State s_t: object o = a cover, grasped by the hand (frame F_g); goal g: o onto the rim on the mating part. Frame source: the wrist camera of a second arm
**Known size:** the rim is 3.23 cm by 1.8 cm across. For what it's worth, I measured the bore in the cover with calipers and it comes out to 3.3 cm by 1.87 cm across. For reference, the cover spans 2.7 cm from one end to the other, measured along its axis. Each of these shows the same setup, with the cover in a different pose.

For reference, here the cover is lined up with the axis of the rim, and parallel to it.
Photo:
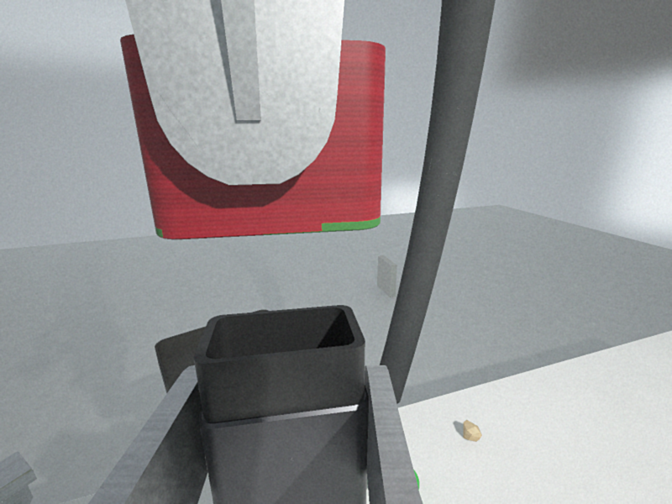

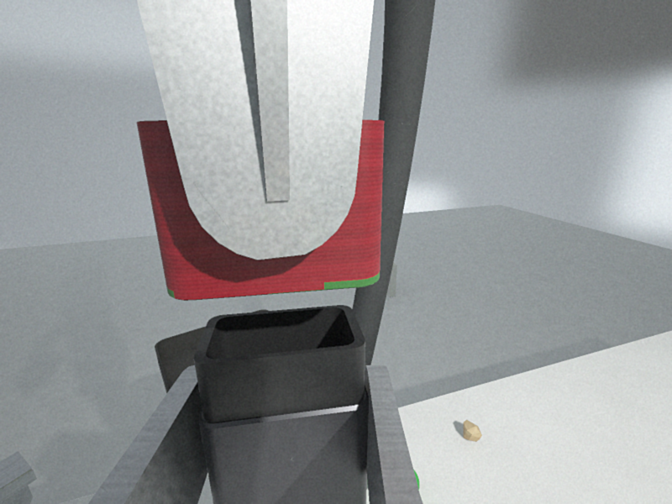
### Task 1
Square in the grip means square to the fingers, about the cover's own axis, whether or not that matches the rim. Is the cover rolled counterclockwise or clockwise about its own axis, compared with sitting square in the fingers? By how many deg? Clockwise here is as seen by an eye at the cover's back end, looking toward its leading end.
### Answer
Clockwise, 9°
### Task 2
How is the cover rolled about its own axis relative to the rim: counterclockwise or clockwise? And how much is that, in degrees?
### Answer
0°
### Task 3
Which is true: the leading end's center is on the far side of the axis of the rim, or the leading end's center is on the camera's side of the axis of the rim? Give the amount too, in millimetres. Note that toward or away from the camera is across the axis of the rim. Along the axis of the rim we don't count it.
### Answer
Camera's side, 0.1 mm
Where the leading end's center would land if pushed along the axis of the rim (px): (282, 330)

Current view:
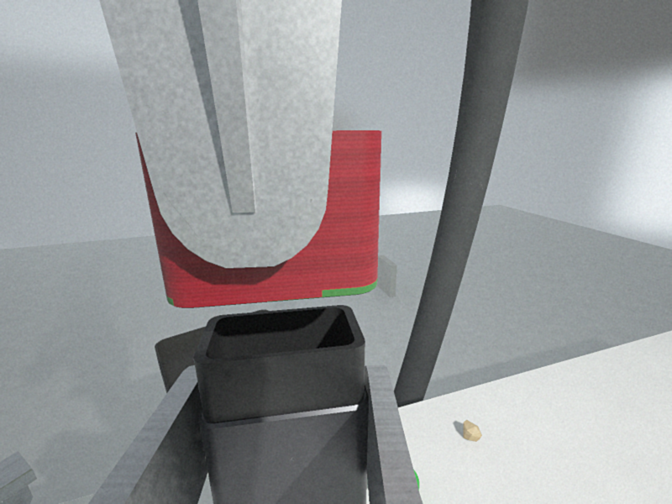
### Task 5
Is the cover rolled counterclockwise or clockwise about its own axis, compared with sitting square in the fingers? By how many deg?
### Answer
Counterclockwise, 5°
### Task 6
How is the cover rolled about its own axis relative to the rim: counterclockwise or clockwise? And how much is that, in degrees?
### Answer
0°
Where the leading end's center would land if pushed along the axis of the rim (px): (281, 329)

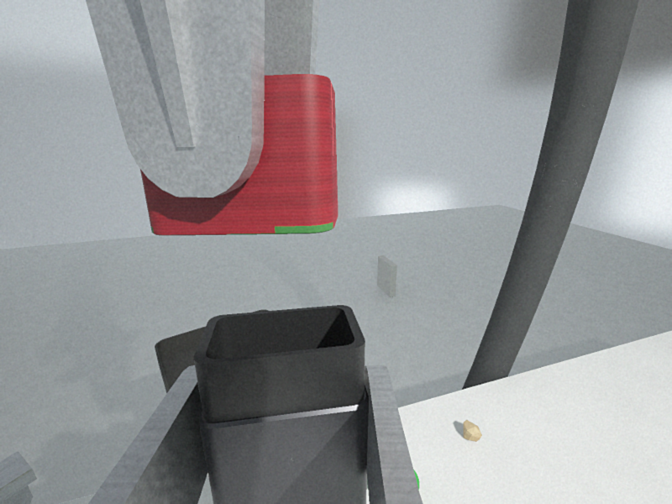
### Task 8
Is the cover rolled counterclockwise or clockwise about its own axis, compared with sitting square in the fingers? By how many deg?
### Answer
Counterclockwise, 8°
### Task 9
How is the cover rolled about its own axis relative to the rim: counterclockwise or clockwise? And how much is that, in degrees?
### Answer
Clockwise, 13°
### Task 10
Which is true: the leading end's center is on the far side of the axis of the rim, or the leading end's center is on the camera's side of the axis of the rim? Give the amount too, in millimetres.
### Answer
Far side, 11.8 mm
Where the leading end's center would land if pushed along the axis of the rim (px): (260, 306)
